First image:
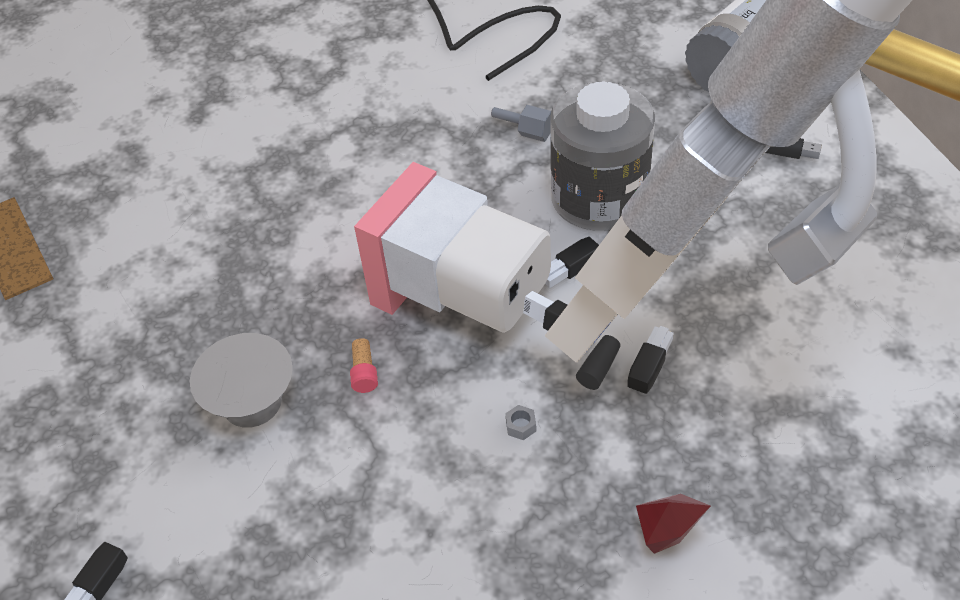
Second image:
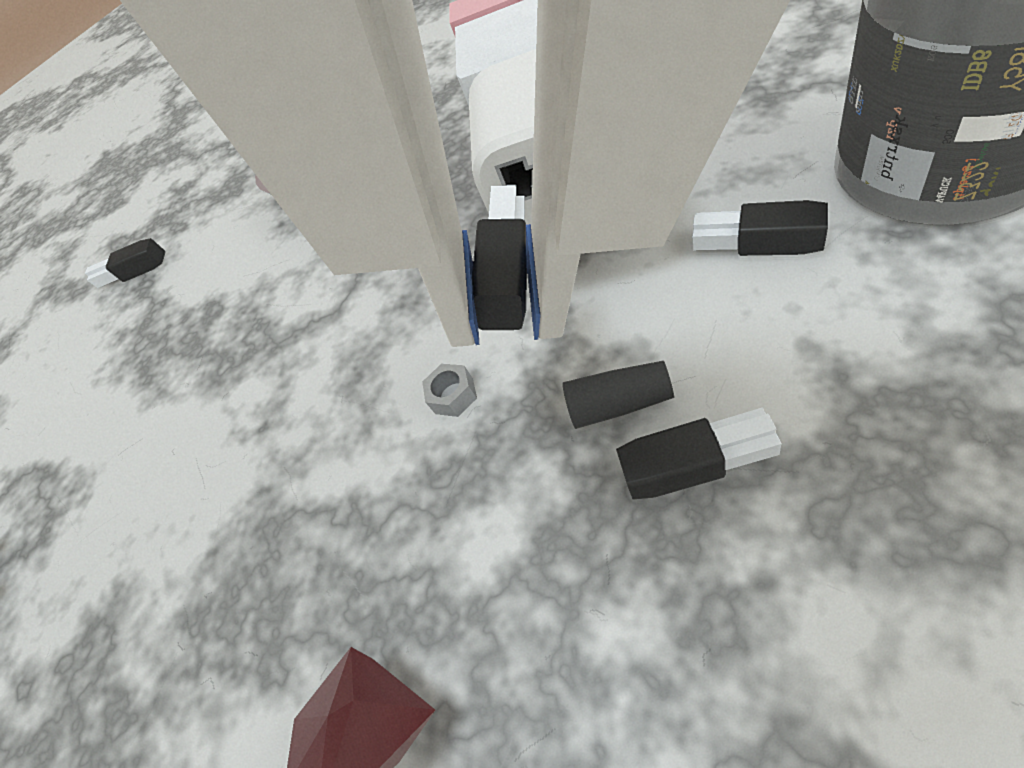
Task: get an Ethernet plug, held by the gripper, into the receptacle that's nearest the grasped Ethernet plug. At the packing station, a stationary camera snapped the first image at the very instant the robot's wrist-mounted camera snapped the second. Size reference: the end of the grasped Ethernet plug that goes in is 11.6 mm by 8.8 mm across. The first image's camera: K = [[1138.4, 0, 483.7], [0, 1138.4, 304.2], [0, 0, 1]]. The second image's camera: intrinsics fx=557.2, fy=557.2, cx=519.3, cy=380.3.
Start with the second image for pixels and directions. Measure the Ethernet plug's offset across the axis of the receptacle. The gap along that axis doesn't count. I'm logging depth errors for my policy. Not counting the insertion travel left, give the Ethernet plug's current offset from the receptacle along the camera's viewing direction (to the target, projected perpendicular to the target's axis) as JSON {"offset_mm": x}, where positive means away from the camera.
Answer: {"offset_mm": -1.6}
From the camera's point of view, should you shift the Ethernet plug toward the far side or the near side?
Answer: The far side
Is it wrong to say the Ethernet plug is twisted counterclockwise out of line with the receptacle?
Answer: Yes
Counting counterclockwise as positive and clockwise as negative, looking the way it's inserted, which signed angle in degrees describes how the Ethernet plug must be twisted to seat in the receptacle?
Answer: 15°
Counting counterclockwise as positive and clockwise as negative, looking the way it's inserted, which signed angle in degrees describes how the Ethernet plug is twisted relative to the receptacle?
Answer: -15°
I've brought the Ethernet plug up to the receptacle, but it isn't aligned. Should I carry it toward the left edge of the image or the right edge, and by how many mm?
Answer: The right edge, 4.2 mm
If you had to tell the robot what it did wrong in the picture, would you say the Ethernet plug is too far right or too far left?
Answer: I'd say it's too far left.
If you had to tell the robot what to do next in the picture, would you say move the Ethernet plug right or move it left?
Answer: I'd say move it right.
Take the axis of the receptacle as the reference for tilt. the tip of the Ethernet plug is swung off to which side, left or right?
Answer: right
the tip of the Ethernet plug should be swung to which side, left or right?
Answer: left
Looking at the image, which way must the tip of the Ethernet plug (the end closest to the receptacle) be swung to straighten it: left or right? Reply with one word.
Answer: left
